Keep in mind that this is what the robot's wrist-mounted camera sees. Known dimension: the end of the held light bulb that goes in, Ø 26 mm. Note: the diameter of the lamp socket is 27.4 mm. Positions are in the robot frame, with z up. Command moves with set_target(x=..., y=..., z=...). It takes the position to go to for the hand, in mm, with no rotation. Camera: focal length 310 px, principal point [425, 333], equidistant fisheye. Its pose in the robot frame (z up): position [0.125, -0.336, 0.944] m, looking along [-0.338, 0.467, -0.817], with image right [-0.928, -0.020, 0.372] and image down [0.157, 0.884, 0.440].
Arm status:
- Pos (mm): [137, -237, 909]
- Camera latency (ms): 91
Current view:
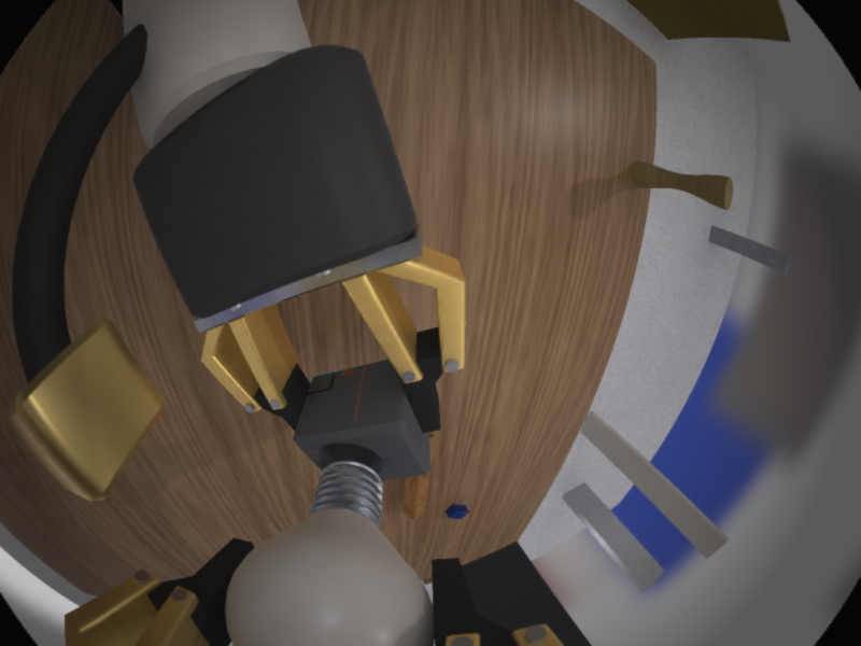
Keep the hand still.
set_target(x=137, y=-237, z=909)

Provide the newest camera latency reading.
91 ms

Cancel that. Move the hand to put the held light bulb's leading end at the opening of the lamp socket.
set_target(x=136, y=-244, z=904)
